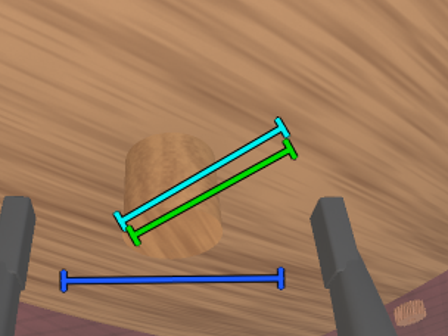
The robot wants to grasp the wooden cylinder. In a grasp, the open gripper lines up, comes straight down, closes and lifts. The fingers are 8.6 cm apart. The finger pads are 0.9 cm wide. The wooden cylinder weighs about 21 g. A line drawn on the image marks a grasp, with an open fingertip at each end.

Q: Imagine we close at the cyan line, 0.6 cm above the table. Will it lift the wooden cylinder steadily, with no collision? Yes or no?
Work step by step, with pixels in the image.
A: Open fingertips: (121, 221) and (282, 127)
Way in: clear.
The fingers overlap it by 2.8 cm from their tips.
Width at the pads: 3.4 cm
Once gripped, the pads press on it about 15° from head-on.
Weight: about 21 g
Center of mass: (171, 197), 0.9 cm horizontally from the middle of where it's gripped
The pads can hold that.
Answer: Yes
